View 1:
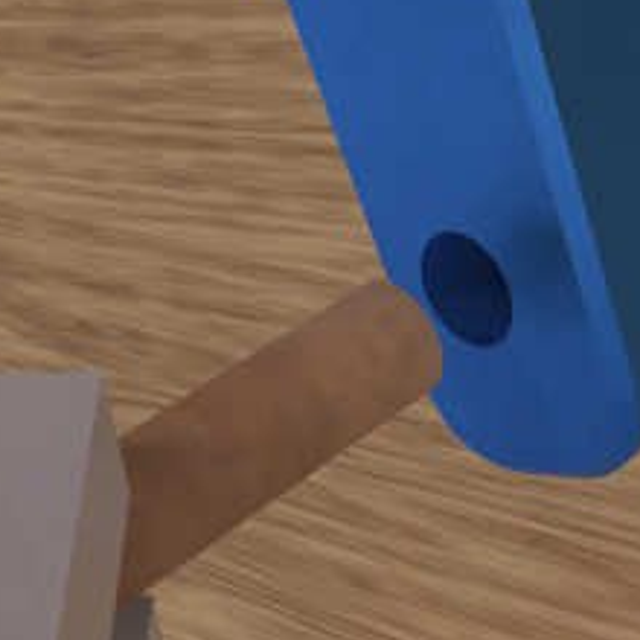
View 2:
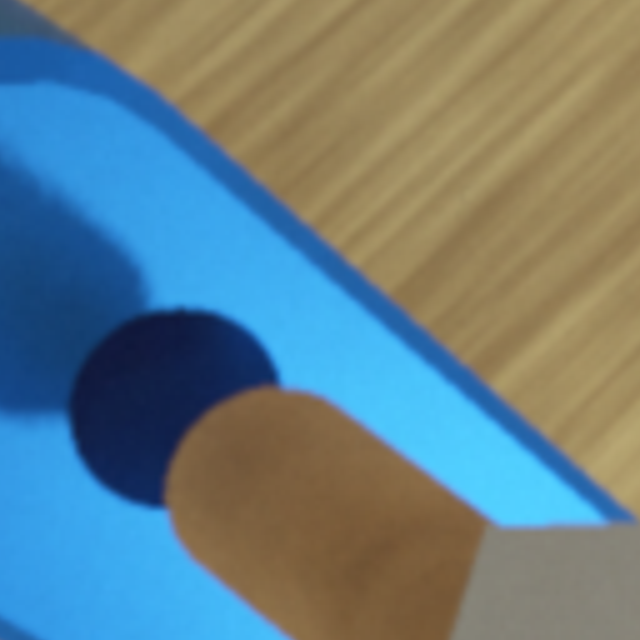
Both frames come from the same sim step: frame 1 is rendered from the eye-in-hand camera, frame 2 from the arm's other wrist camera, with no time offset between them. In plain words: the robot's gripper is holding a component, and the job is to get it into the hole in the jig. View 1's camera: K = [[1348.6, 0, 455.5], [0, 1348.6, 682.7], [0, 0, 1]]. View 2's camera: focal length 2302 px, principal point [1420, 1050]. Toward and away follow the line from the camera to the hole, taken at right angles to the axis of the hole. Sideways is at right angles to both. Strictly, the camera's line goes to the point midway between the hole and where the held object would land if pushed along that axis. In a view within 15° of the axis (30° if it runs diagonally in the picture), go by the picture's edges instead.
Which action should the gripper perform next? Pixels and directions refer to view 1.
It's lined up and straight, so slide it straight in.
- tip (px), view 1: [397, 337]
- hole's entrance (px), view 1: [465, 290]
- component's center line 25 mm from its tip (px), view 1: [162, 493]
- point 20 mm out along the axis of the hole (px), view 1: [296, 401]
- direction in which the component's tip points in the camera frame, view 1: [0.66, -0.58, 0.49]
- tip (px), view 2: [273, 488]
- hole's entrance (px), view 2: [179, 410]
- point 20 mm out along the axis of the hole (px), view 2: [414, 592]
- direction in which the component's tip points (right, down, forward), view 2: [-0.74, -0.52, 0.42]
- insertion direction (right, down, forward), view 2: [-0.75, -0.52, 0.41]
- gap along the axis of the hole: 8.7 mm
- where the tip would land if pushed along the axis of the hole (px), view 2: [175, 412]
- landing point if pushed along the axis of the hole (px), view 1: [467, 291]
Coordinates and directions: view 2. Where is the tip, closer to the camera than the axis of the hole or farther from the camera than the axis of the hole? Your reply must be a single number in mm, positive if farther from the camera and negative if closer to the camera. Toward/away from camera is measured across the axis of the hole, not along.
-0.1
